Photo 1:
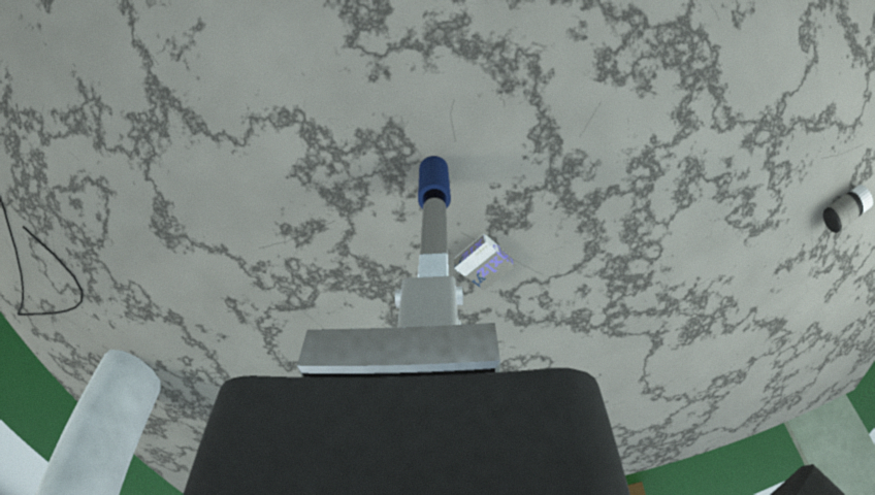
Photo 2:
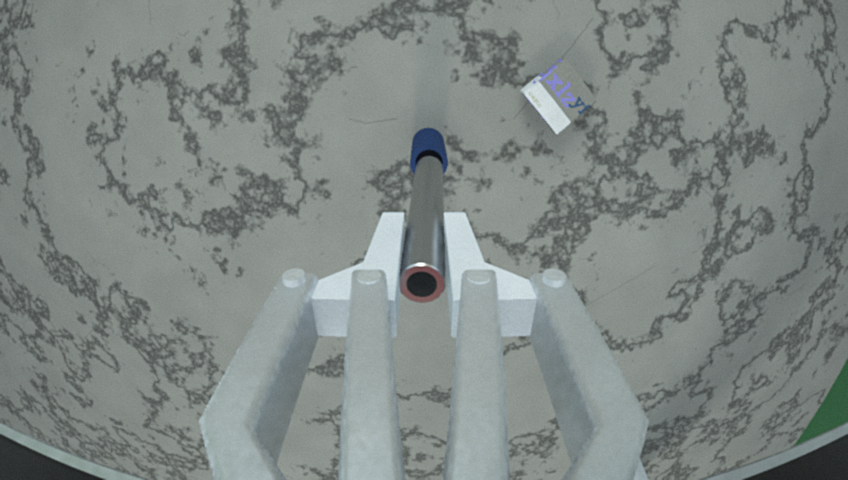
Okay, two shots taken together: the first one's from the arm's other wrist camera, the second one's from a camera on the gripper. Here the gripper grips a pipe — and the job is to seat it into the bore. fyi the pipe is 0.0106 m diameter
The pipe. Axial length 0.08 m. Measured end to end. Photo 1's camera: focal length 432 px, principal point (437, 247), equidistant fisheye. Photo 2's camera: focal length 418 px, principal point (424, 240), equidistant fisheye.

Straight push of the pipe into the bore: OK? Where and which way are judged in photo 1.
Yes. It's lined up and straight, so push it straight in.
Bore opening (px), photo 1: (434, 199)
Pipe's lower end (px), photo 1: (434, 208)
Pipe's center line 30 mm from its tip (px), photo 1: (434, 244)
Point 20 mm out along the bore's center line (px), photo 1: (434, 221)
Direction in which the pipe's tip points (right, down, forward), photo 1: [0.00, -0.55, 0.83]
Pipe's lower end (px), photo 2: (429, 169)
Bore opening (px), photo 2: (429, 162)
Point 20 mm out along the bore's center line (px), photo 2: (429, 178)
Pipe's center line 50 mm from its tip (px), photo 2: (425, 224)
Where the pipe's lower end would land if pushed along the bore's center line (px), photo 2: (429, 162)
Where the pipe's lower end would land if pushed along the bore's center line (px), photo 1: (434, 199)
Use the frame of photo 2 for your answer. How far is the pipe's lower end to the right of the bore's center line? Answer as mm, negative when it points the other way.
0.0
